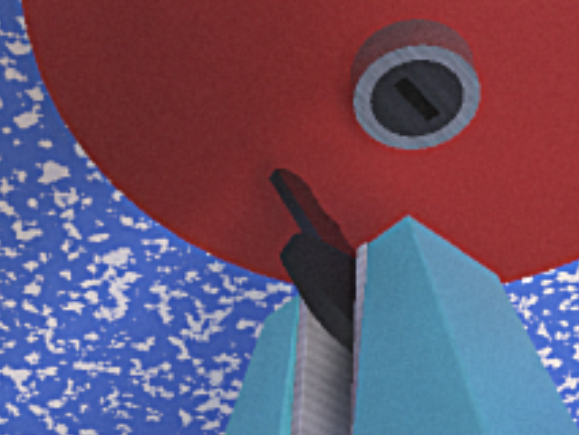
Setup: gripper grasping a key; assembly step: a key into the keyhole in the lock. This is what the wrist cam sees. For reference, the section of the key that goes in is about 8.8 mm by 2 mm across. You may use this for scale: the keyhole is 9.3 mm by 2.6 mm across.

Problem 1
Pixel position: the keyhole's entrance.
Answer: [417, 99]

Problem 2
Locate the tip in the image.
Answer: [287, 176]

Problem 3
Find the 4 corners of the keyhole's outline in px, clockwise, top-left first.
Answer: [392, 85], [406, 76], [440, 113], [427, 121]

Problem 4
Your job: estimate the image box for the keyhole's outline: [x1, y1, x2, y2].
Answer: [392, 76, 440, 121]

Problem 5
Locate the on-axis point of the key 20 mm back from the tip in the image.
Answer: [327, 238]

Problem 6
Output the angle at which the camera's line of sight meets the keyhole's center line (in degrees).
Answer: 37

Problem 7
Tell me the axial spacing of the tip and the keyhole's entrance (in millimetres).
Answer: 3.7

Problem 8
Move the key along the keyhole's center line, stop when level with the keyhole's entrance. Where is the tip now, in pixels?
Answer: [287, 161]

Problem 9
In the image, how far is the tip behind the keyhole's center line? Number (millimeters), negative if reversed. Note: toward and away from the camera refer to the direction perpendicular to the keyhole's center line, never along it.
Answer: 9.6

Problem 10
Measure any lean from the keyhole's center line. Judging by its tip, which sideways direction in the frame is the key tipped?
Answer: Left

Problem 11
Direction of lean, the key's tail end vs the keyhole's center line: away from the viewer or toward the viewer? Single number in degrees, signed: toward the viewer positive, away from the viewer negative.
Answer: 10

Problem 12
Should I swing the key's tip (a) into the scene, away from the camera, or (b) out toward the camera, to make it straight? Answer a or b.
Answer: b

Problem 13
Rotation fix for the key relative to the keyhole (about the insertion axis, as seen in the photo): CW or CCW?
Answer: CW

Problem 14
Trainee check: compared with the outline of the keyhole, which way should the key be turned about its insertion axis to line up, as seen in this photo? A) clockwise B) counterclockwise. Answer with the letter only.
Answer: A
